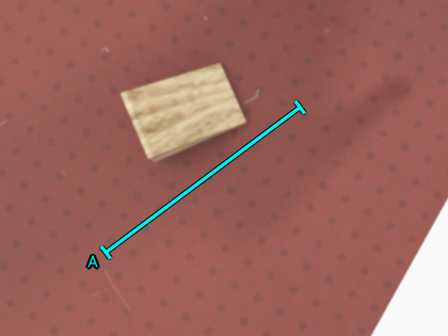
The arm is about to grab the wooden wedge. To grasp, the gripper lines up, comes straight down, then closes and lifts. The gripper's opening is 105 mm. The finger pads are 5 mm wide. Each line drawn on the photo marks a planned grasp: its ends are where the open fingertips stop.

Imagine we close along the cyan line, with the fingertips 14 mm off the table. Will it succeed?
No.
